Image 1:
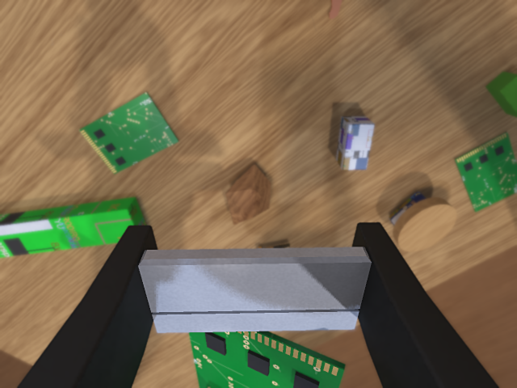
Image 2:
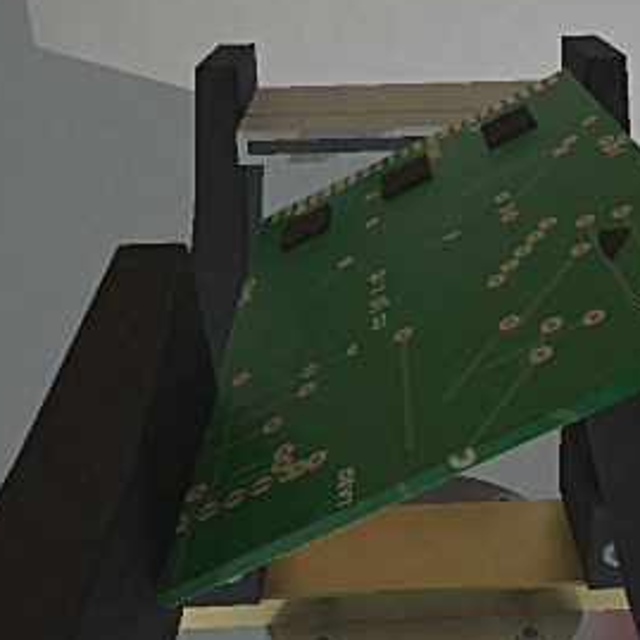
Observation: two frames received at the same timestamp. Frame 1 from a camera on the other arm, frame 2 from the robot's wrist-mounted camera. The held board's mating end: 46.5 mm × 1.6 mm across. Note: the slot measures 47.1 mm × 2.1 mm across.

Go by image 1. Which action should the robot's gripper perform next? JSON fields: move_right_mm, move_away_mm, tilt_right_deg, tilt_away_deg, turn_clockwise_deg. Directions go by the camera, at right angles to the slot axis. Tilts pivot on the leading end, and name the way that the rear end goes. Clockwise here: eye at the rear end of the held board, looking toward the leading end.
{"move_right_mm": -0.1, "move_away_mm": -0.1, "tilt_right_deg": 1, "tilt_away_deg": -2, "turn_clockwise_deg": 26}

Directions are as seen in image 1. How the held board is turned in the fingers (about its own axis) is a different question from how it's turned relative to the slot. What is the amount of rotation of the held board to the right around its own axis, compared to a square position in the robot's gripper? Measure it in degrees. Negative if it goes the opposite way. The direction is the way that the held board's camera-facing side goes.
-25.8

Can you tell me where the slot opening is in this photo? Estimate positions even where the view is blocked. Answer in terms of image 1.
(256, 322)

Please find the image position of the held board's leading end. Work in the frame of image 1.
(256, 328)

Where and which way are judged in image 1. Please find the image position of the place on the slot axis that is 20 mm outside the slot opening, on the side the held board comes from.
(256, 366)

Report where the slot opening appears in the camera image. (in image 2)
(415, 143)

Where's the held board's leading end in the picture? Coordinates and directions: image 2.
(415, 148)

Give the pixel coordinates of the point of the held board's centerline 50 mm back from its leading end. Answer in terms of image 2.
(441, 321)

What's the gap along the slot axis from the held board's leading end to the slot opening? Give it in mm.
3 mm

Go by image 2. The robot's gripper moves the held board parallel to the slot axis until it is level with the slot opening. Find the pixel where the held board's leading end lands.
(414, 142)

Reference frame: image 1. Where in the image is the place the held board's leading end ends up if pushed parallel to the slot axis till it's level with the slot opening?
(256, 322)

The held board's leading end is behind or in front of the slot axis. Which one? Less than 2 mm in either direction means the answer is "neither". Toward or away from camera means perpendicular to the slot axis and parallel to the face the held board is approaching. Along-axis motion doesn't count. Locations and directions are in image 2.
neither

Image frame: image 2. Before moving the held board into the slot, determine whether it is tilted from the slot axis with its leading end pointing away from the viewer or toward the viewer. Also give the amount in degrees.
Away, 1.9 degrees

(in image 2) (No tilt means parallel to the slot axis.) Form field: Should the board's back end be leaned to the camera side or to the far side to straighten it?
The back end should be leaned 1.9° to the far side.

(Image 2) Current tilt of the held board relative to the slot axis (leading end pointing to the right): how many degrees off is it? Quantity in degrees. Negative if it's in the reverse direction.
-0.9
